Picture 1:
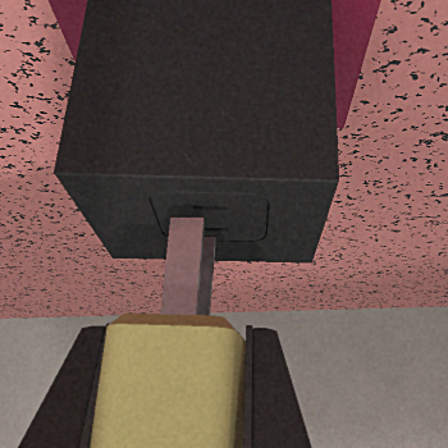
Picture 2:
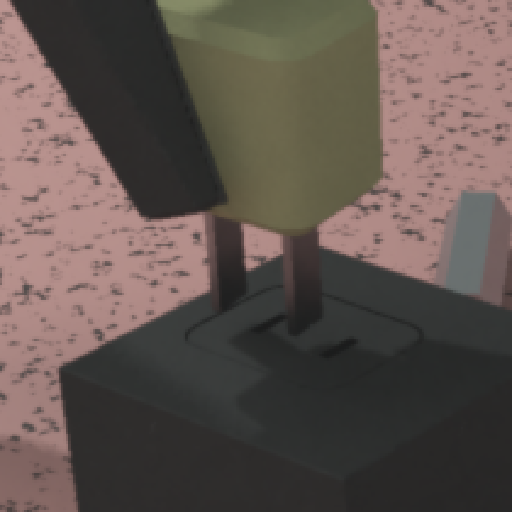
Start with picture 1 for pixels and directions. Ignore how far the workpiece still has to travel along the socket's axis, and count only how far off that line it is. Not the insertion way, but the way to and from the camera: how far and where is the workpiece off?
3.5 mm too close to the camera
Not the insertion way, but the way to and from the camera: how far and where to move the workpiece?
3.5 mm farther from the camera
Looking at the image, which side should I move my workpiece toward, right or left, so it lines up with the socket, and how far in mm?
Right, 3.4 mm
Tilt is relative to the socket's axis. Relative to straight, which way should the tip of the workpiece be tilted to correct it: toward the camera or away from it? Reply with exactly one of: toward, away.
away
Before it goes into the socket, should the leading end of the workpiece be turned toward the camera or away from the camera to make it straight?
away
